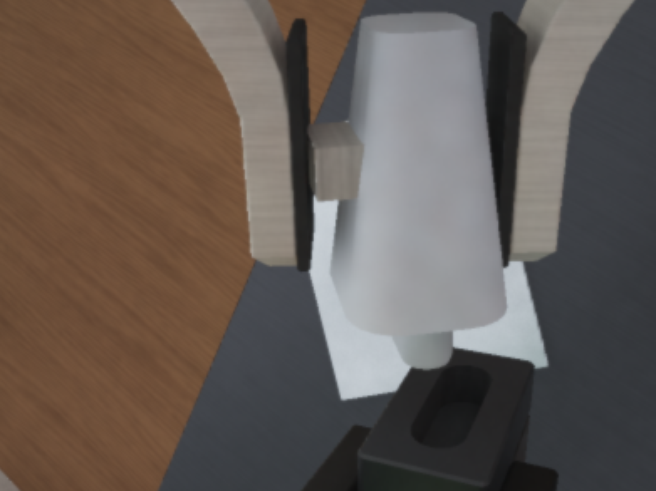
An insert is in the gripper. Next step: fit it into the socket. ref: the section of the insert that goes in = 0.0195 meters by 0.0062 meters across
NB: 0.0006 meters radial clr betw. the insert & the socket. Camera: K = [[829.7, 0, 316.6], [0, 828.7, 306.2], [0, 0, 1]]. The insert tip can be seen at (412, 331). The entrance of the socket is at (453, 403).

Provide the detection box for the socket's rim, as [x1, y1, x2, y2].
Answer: [410, 365, 492, 448]
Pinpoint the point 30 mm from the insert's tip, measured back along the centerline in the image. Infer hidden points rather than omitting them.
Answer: (415, 95)
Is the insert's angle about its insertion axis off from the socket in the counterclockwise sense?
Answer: Yes.
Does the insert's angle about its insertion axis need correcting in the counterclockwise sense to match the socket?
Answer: No.
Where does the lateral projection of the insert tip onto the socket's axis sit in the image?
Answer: (456, 326)
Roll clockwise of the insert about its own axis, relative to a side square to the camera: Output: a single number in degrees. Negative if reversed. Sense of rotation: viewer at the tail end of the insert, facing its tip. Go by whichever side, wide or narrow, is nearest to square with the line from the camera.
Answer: -14
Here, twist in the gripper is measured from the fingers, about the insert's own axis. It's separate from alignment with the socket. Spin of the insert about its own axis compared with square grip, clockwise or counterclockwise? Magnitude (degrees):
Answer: Counterclockwise, 10°
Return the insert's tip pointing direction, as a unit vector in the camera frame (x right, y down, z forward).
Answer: [0.04, 0.89, 0.46]
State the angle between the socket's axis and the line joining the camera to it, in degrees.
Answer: 56°
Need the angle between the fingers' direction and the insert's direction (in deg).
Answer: 1°
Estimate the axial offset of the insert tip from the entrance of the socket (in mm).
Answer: 11.9 mm
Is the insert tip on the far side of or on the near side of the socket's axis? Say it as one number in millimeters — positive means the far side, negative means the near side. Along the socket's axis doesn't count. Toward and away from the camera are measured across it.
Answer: -1.8
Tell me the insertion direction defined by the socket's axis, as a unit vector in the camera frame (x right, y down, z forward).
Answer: [0.03, 0.89, 0.46]
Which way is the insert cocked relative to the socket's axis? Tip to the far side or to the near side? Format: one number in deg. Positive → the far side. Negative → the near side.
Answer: 0
